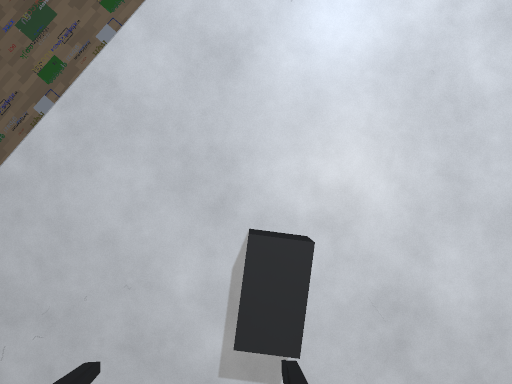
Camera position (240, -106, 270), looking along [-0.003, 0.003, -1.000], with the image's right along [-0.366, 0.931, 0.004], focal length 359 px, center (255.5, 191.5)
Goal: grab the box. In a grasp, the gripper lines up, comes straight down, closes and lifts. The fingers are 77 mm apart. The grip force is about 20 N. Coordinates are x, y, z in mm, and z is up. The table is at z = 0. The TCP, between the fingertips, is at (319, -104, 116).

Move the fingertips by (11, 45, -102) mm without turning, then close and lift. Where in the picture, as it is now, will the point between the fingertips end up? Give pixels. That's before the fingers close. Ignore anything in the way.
(269, 334)

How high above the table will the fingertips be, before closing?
14 mm

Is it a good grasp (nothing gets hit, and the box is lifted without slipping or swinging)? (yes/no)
yes

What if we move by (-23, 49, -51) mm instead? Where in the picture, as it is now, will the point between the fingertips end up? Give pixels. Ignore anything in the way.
(301, 316)

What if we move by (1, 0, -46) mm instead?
(205, 327)

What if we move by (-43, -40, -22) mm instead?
(155, 232)

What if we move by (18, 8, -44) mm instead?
(206, 362)

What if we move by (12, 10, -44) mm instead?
(214, 354)
